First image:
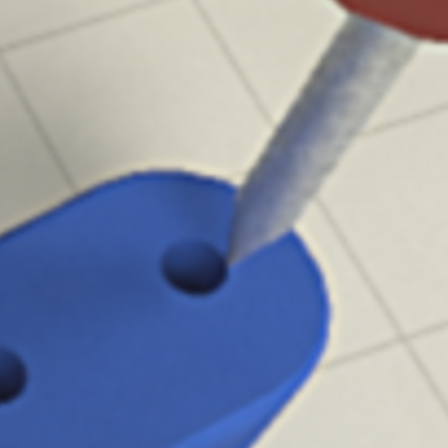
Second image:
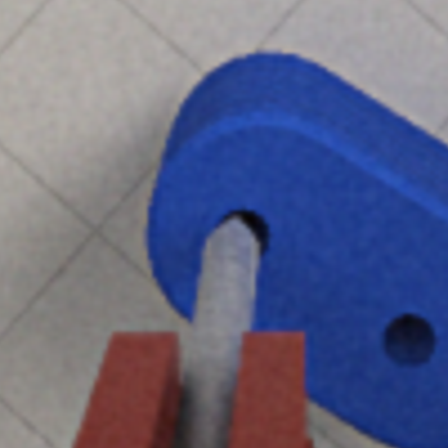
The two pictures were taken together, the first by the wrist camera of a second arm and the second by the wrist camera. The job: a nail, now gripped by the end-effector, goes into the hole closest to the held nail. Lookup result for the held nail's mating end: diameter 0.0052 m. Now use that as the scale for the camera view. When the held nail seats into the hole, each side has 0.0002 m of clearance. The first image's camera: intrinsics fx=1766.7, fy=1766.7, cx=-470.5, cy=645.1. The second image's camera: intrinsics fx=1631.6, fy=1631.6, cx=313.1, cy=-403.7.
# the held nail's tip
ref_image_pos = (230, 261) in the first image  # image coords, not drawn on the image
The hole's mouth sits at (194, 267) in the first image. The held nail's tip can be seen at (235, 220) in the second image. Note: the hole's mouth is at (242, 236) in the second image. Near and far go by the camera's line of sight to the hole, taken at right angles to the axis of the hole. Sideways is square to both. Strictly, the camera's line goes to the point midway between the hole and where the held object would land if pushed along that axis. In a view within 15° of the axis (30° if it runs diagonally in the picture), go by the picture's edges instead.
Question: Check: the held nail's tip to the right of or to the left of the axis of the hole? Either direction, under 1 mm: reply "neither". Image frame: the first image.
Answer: Right
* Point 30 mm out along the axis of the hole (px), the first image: (349, 22)
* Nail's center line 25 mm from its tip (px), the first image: (363, 61)
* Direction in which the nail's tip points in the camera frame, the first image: [0.01, 0.35, 0.94]
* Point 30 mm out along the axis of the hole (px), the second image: (227, 375)
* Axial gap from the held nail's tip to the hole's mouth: 1.6 mm
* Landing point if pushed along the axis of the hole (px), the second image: (236, 214)
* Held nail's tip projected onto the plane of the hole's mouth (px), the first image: (223, 272)

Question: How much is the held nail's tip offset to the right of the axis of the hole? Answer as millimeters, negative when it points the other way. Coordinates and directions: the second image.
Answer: -1.0
